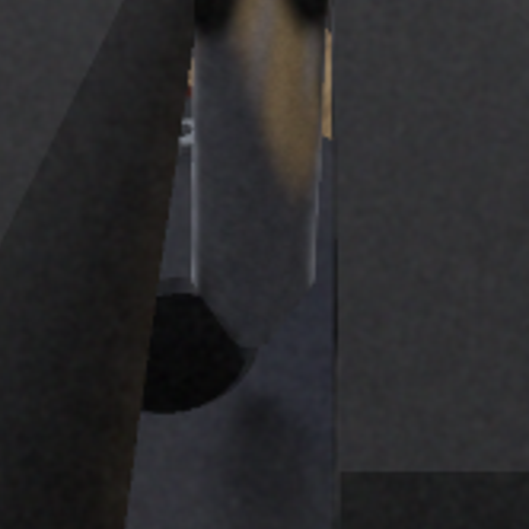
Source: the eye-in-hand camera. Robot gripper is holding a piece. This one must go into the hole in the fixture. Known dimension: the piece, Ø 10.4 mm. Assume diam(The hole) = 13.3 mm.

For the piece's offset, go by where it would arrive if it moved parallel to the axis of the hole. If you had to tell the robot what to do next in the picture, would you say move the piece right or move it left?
I'd say move it left.
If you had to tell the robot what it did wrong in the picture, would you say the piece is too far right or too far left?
I'd say it's too far right.
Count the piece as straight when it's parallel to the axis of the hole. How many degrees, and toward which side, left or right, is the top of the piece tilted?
3 degrees, right
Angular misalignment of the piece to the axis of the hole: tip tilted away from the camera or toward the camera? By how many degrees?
3° toward
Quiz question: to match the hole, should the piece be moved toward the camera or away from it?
Away from it
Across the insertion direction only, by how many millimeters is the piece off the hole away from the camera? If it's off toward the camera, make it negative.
-4 mm
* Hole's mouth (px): [173, 340]
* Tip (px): [251, 329]
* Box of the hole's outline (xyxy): [98, 285, 247, 403]
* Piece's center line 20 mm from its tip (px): [257, 129]
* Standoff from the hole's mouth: 5 mm
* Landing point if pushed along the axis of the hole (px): [253, 372]
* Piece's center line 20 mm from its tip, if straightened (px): [244, 138]
